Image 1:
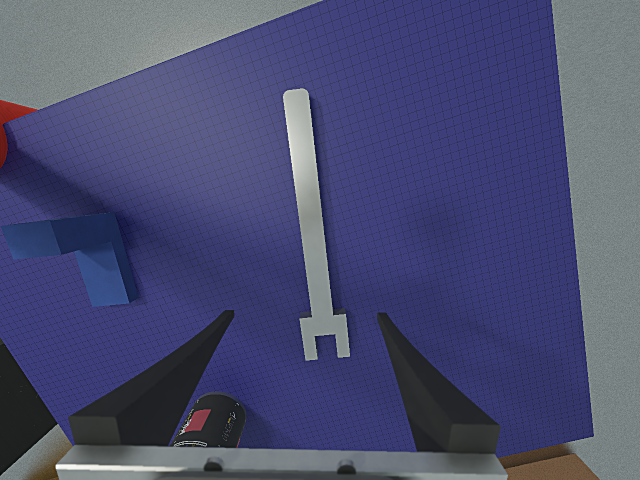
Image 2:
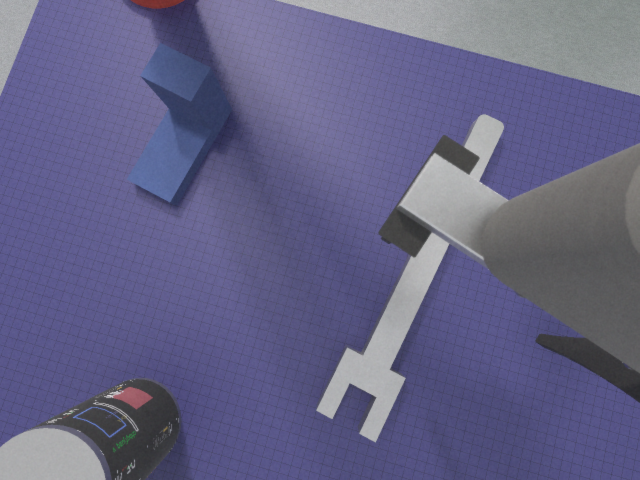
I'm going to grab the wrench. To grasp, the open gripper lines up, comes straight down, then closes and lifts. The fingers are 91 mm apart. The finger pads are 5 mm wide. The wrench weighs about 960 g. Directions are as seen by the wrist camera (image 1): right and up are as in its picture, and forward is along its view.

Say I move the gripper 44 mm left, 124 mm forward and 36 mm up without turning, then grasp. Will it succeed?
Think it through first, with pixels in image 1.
Open fingertips: (233, 249) and (313, 250)
Their height above the table: 5 mm
Way in: a finger hits the wrench at (312, 254).
Answer: No.

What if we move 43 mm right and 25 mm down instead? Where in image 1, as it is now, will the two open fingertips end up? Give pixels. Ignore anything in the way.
(302, 352) and (445, 354)

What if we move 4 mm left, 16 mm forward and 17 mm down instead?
(236, 330) and (366, 332)
